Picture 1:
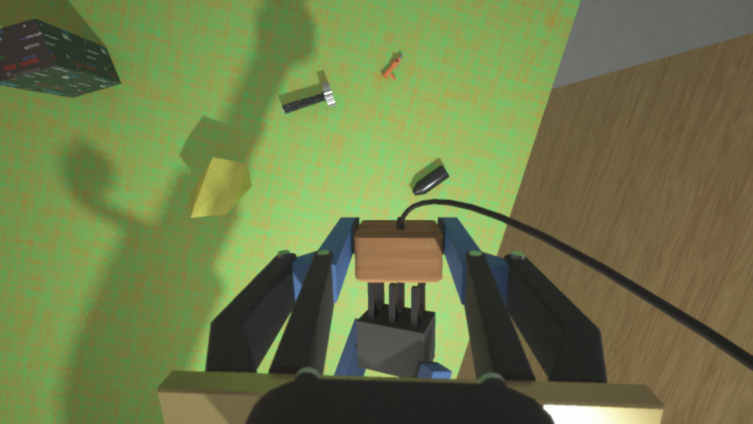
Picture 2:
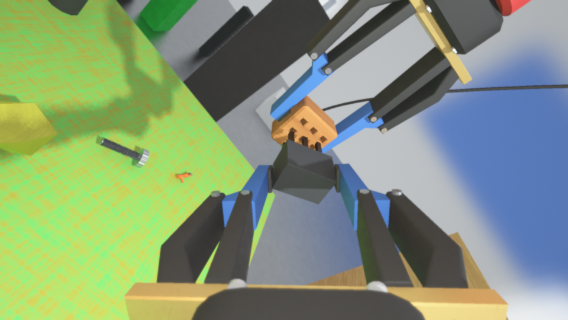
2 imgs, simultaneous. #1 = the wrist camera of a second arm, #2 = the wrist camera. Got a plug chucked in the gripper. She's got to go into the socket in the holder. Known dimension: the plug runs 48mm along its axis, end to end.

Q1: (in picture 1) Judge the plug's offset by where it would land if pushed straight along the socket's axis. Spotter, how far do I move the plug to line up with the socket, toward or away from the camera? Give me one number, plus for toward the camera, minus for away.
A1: +6.1 mm

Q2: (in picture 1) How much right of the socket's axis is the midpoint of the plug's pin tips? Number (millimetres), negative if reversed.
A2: -1.8

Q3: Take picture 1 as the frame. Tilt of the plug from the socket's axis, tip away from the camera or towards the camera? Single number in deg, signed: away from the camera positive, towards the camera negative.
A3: 0

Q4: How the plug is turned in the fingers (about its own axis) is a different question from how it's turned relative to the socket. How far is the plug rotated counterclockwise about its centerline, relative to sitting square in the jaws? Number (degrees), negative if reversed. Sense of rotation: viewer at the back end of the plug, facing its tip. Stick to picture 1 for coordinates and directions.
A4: -29

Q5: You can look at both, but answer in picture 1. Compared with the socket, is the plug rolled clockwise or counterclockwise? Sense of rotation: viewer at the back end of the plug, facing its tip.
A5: Counterclockwise

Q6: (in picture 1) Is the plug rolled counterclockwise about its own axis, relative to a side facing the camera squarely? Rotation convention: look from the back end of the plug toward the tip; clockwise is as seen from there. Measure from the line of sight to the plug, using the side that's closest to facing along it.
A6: Yes

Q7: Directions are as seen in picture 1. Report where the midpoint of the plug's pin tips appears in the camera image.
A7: [396, 279]

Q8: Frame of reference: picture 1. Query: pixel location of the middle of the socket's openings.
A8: [400, 270]

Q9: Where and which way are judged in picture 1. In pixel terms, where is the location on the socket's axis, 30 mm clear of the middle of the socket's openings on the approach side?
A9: [400, 324]

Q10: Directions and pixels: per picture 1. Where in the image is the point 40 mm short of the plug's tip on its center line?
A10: [397, 348]

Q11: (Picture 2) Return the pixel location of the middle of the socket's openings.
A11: [307, 135]

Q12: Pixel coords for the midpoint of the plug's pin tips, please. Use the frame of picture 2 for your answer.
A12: [301, 143]

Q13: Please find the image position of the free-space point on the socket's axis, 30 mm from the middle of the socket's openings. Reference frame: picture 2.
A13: [310, 158]

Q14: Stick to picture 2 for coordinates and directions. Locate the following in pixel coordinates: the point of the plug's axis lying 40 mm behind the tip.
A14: [303, 177]

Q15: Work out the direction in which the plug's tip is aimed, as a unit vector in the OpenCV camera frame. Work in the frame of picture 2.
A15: [0.01, -0.62, 0.78]

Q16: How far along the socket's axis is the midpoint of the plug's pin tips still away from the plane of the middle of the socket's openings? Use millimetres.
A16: 7.4 mm

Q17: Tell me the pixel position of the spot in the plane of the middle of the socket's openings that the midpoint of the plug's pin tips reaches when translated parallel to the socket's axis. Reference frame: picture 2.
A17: [300, 138]

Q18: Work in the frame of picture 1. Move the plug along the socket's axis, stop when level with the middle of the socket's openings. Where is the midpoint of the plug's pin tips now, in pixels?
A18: [396, 266]
